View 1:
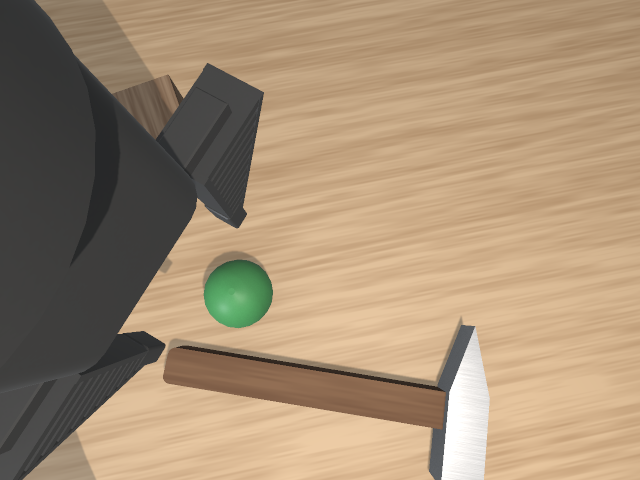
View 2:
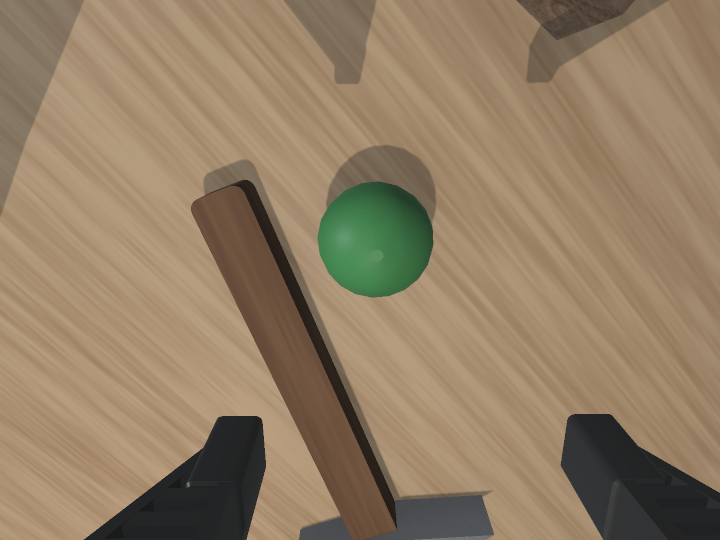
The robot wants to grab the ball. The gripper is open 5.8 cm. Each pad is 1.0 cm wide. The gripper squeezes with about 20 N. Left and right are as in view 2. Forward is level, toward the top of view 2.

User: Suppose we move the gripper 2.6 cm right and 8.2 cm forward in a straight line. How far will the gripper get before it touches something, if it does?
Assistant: All the way
